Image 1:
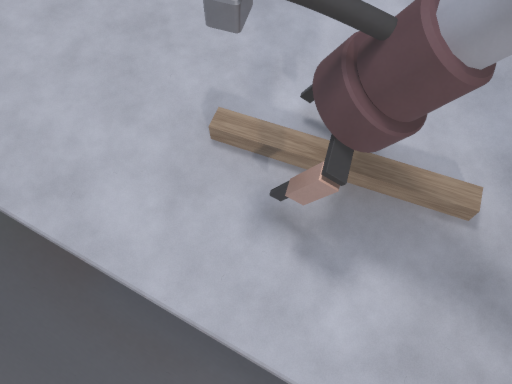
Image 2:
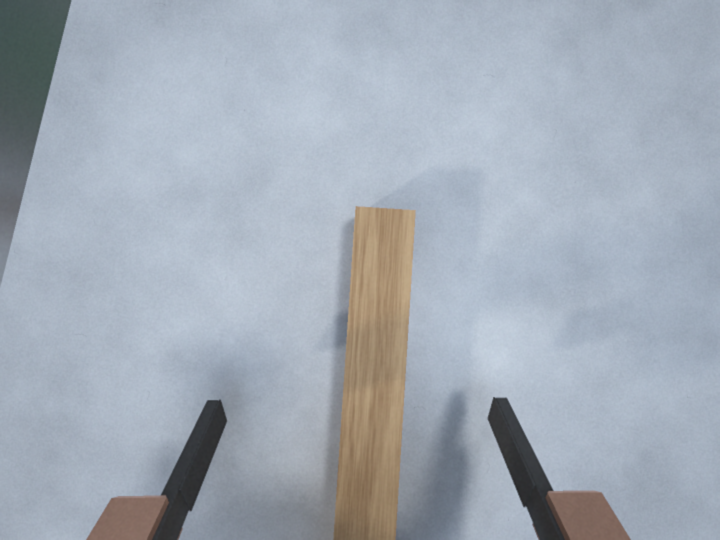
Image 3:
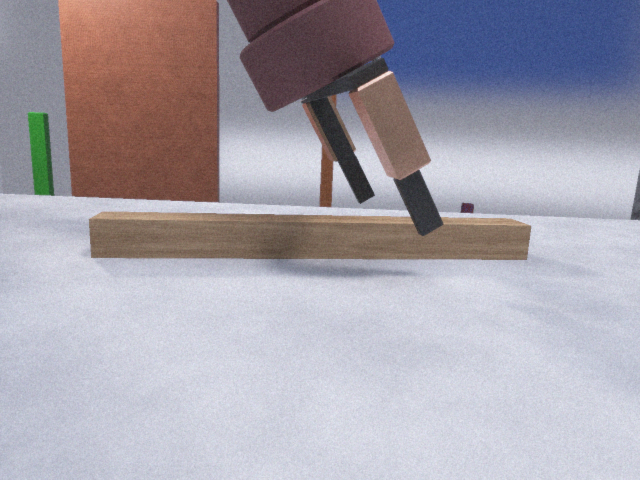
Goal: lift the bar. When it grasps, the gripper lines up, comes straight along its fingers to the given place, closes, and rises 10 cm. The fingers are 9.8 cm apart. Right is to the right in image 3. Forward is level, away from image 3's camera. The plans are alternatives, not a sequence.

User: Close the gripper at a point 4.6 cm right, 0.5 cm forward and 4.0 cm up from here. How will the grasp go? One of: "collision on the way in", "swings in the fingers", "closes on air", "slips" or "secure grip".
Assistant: closes on air

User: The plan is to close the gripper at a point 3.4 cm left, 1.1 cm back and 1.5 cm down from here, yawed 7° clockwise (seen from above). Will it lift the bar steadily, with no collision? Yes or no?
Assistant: Yes

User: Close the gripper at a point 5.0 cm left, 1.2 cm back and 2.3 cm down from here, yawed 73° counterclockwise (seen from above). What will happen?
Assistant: A finger hits the bar on the way in.

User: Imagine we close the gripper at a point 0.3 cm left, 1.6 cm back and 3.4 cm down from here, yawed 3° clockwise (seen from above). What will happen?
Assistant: A finger hits the table on the way in.

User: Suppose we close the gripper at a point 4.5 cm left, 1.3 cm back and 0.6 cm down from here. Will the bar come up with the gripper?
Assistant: Yes

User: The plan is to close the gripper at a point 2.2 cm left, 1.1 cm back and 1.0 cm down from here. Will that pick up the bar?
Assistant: Yes
